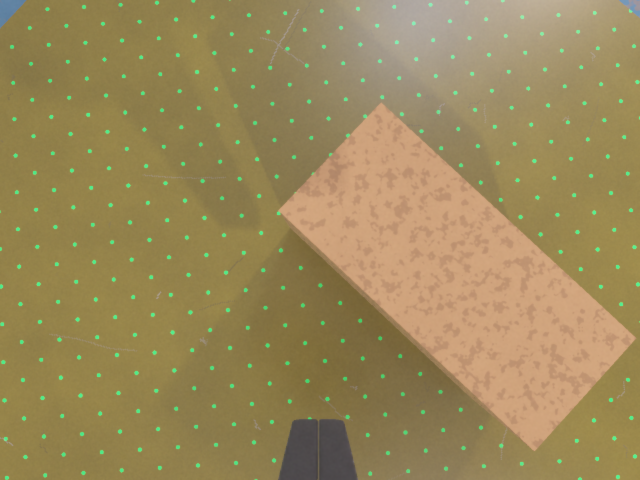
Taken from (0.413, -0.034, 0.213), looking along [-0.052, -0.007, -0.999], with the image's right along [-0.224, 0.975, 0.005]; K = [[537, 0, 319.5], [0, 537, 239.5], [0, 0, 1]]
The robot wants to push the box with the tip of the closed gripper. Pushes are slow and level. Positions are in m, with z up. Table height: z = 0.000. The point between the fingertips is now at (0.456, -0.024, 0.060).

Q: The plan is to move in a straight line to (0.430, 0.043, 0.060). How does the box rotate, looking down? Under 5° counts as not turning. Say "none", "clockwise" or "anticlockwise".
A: anticlockwise

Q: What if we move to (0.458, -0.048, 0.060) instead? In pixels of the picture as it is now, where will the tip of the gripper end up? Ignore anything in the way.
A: (233, 417)

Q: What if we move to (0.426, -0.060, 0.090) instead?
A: (195, 301)

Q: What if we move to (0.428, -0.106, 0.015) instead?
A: (117, 266)

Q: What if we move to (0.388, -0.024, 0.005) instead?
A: (357, 212)

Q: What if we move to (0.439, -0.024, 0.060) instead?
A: (331, 366)
